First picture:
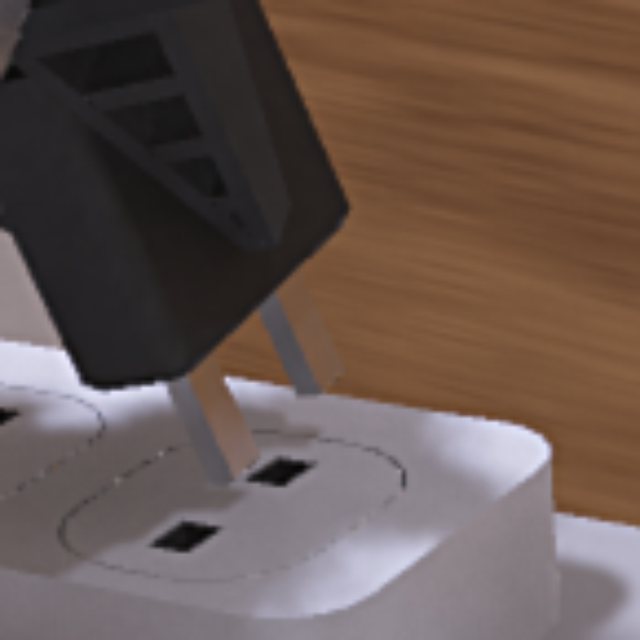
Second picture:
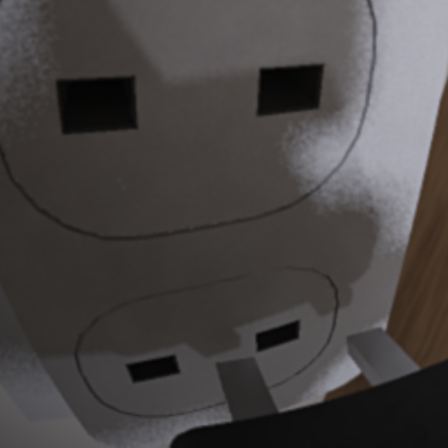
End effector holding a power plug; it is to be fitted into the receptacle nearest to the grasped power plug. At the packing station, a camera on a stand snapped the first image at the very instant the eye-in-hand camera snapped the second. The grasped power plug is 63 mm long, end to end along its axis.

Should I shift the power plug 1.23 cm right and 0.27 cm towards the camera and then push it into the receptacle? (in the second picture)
No. That move goes the wrong way. Tilt the power plug's tail end 5° right and 18° away from the camera, pivoting on its tip. Shift the power plug 1.23 cm left and 0.27 cm towards the camera. Then push it straight in.
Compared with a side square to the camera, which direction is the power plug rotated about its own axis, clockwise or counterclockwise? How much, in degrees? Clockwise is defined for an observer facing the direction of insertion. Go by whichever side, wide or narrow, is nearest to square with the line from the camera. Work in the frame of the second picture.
17° clockwise
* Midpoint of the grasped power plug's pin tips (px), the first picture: (280, 428)
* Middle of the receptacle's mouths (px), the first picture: (233, 503)
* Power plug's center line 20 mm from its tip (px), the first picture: (218, 293)
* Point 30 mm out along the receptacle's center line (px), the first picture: (214, 281)
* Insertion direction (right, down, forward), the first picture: [0.09, 0.95, 0.31]
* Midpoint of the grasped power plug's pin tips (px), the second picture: (301, 354)
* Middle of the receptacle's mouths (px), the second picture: (217, 354)
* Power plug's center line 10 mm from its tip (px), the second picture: (324, 392)
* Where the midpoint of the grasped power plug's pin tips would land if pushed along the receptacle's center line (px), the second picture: (286, 332)
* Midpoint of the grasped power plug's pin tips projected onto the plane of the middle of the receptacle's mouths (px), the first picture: (283, 466)
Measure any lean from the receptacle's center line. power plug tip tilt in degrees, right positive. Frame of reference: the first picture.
19
